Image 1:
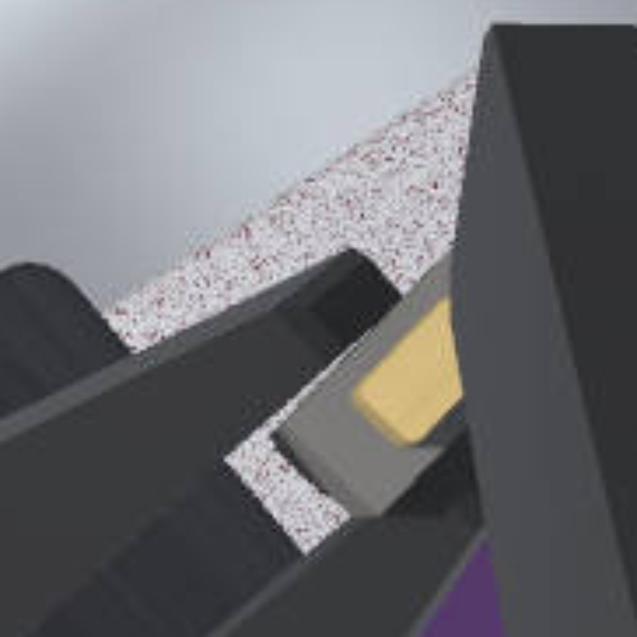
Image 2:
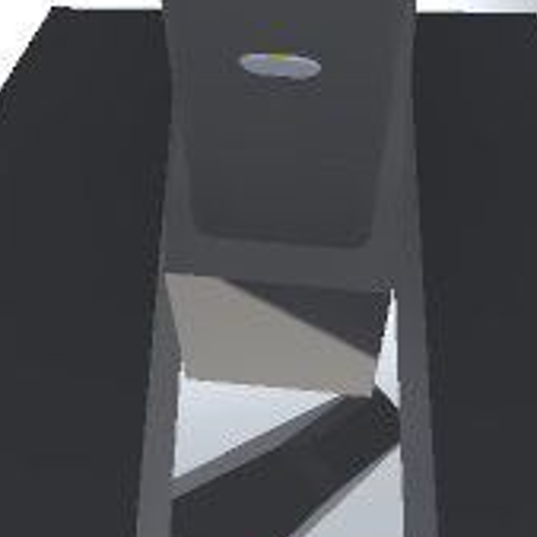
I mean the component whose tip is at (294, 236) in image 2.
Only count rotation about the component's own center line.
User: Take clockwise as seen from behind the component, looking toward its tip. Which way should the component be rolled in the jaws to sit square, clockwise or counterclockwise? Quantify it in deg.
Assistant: counterclockwise, 4.5°
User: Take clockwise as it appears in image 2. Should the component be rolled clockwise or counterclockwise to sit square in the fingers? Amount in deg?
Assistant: counterclockwise, 4.5°
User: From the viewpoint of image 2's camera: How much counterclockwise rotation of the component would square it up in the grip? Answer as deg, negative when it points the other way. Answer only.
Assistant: 4.5
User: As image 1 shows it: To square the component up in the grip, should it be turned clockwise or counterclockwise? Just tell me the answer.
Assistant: clockwise
